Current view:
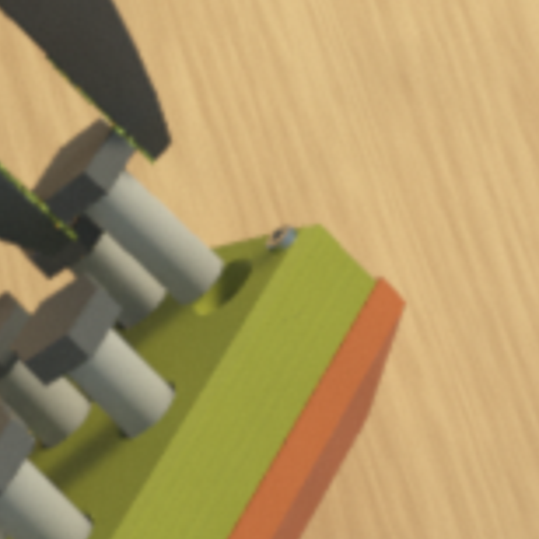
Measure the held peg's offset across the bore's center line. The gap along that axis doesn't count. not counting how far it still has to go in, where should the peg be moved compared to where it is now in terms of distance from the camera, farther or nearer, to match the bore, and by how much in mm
nearer, 9 mm
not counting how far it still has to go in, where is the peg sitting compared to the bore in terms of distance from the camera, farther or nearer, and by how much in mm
farther, 9 mm
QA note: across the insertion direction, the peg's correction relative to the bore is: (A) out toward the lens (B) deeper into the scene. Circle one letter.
A
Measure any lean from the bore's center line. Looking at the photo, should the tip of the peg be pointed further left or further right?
It should be pointed further left.
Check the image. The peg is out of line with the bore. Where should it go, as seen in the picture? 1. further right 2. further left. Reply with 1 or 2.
1
